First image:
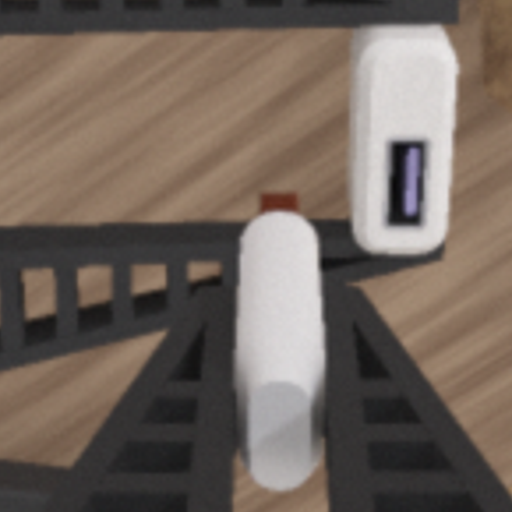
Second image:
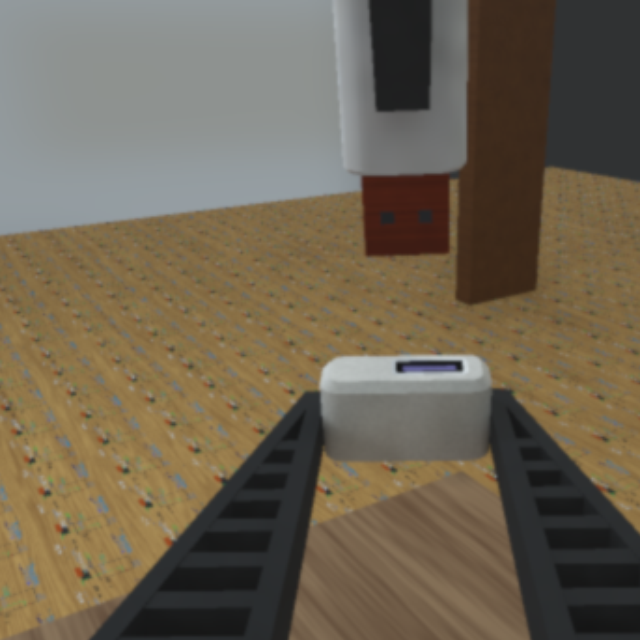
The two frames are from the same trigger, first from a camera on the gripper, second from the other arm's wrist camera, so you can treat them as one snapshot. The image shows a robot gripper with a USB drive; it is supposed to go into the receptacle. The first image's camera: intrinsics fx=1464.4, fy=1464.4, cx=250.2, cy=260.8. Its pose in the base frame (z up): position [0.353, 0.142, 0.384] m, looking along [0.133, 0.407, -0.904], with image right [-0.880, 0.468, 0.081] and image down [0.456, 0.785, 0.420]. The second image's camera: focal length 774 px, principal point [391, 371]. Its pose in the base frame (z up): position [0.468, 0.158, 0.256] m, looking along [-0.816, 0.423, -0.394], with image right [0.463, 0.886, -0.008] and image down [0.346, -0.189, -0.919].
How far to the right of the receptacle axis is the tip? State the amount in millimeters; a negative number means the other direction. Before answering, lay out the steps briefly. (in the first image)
Tip at [279, 239], receptacle at [406, 183]
Gap along the axis ≈ 28.2 mm
Pushed straight in, it lands at [275, 156]
Its miss has a component of 124.8 px left
Scale that way ≈ 7.41 px/mm
Offset = 124.8 / 7.41 = 16.8 mm
So: -16.8
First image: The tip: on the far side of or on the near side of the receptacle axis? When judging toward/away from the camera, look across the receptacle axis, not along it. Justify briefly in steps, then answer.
The first image: tip at [279, 239], receptacle at [406, 183]
The second image: tip at [407, 250], receptacle at [429, 366]
Let g be the gap along the axis, d the offset away from the first image's camera, and s the offset to the right in the first image
s ≈ -16.8 mm
In the first image it looks 2.4 mm out along the axis: 0.38 g + 0.92 d + 0.1 s = 2.4
In the second image it looks 16.7 mm out along the axis: 0.89 g + 0.1 d + 0.45 s = 16.7
Solving: g = 28.1 mm, d = -7.2 mm
So: Near side
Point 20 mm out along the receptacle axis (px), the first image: [421, 242]
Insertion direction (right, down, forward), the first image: [0.00, -0.41, 0.91]
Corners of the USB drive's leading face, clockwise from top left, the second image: [365, 246], [447, 244], [449, 254], [365, 257]
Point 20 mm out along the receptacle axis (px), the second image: [429, 262]
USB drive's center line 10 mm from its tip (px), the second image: [405, 182]
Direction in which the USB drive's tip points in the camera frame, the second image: [0.04, 0.88, 0.48]
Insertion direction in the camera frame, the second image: [0.02, 0.88, 0.47]
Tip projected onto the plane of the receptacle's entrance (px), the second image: [408, 417]
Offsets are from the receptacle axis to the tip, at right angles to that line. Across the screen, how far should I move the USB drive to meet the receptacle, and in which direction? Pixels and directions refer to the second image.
3.6 mm to the right
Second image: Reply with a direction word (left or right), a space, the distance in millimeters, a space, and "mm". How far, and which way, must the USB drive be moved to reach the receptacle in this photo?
right 3.6 mm
